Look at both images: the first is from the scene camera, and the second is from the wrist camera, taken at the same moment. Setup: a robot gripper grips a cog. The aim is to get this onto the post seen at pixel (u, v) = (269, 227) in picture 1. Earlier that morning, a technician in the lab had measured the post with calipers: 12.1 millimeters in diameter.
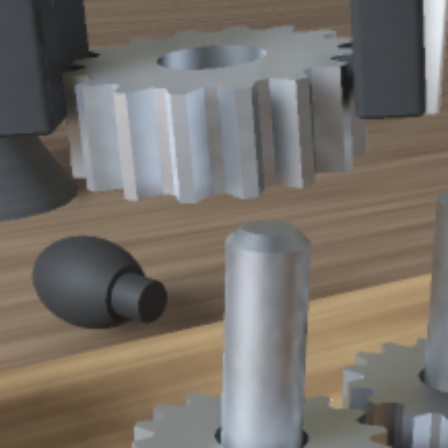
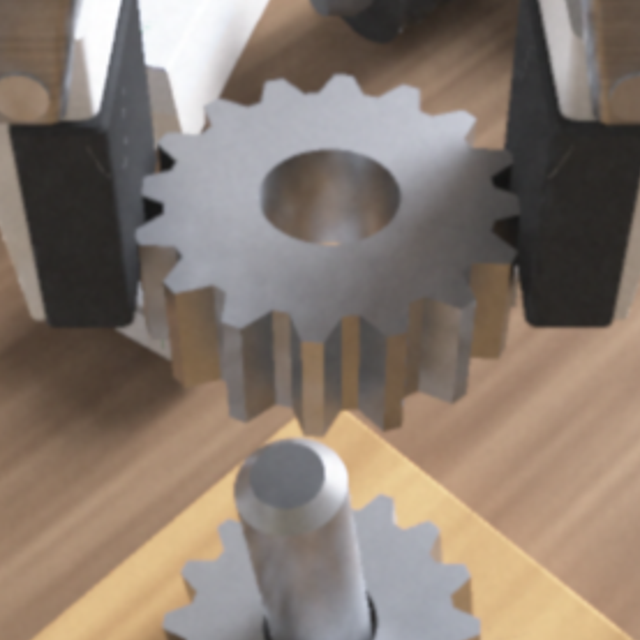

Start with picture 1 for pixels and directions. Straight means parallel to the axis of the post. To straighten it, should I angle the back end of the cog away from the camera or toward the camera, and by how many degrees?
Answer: Away from the camera, 3 degrees

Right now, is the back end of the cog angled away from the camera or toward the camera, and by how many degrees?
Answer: Toward the camera, 3 degrees

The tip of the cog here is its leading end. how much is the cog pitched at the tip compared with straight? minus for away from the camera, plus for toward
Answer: -3°

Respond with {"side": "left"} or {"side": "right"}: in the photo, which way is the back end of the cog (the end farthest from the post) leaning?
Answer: {"side": "left"}

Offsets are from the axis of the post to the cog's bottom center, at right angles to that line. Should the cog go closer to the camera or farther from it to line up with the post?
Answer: Farther

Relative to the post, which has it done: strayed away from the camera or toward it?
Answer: toward

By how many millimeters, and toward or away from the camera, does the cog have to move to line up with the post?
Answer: 13 mm away from the camera.

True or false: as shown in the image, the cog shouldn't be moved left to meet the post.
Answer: True

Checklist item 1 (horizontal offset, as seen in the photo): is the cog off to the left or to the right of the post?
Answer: Left
